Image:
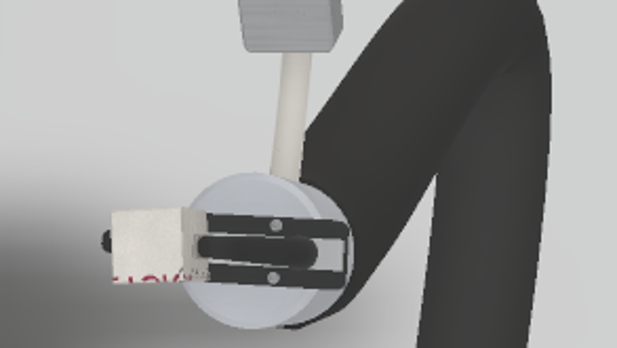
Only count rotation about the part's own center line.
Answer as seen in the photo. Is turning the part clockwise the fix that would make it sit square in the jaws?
yes
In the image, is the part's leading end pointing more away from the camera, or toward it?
toward
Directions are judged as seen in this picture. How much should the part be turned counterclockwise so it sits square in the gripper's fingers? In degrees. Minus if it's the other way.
-6
